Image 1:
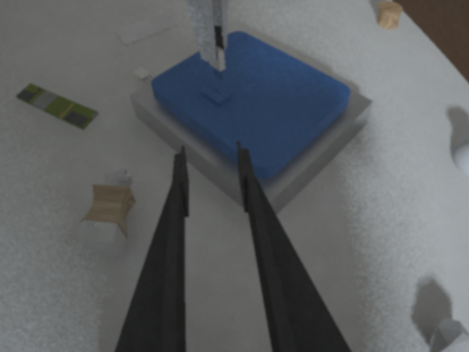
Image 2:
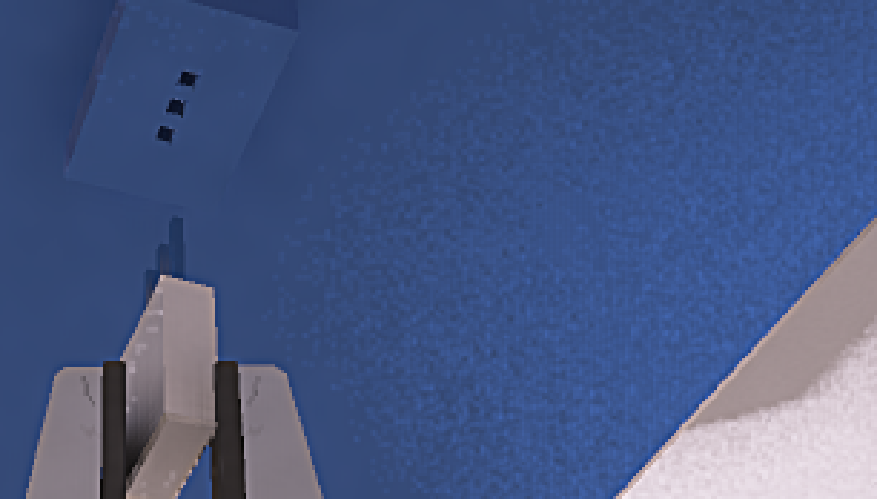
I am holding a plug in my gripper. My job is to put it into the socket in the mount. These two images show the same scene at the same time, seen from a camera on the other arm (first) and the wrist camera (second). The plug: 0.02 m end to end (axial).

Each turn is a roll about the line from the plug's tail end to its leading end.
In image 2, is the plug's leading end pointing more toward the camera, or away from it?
Away
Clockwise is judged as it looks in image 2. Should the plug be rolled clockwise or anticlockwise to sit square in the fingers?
Anticlockwise
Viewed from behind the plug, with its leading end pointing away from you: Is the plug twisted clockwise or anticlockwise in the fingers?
Clockwise
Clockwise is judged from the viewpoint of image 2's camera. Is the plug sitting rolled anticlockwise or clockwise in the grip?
Clockwise
